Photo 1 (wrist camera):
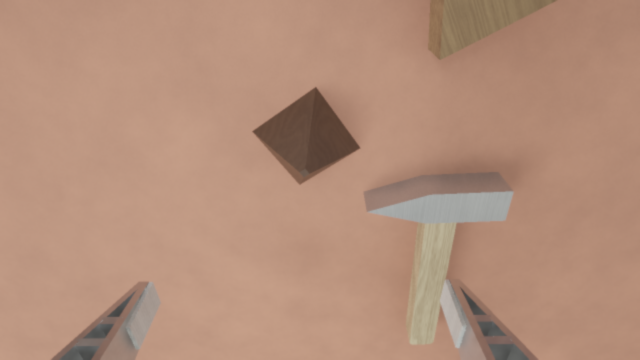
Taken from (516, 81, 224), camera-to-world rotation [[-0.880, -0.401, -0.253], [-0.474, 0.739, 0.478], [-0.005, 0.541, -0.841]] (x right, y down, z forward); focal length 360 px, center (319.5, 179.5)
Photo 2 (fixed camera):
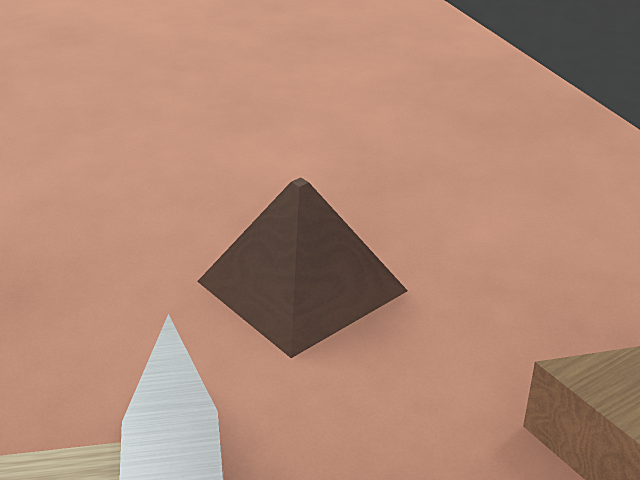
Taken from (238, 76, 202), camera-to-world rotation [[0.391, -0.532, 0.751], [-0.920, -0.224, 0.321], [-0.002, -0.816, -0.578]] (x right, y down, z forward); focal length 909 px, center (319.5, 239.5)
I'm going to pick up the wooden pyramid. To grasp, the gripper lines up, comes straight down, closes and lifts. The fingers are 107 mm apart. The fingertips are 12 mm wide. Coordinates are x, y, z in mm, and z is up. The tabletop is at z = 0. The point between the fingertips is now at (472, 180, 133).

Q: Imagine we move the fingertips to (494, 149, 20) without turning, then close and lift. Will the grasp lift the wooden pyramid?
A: No

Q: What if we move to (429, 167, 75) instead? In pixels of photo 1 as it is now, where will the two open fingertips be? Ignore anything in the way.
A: (287, 215) and (492, 213)

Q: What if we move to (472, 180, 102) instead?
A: (183, 236) and (422, 234)

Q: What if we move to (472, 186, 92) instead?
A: (187, 230) and (409, 228)

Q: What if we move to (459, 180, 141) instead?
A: (184, 319) and (475, 317)
